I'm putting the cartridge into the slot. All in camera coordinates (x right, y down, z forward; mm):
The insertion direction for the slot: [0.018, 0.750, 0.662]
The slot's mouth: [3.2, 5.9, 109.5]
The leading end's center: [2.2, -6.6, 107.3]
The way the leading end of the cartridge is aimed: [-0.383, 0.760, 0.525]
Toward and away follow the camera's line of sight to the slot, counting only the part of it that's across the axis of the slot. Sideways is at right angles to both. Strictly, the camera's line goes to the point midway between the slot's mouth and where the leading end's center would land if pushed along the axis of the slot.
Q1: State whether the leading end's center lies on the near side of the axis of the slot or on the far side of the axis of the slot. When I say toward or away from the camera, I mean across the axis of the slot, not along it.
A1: Far side
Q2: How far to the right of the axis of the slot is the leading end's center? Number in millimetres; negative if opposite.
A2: -1
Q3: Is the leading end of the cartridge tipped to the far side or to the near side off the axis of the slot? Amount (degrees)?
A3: 7° to the near side
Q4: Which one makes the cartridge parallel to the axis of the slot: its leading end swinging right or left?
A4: Right
